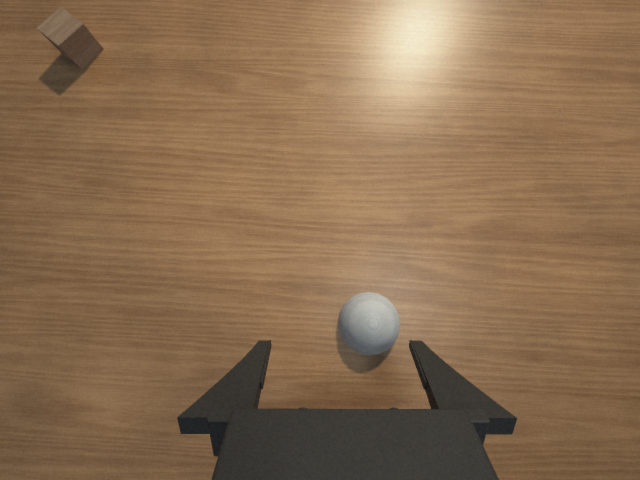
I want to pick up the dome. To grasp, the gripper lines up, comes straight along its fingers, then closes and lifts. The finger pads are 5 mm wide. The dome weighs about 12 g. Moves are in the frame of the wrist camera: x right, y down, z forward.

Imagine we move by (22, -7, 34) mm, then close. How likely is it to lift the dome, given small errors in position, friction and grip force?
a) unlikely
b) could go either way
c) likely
a

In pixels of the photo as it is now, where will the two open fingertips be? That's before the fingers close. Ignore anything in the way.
(313, 316) and (429, 316)

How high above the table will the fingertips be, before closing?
19 mm
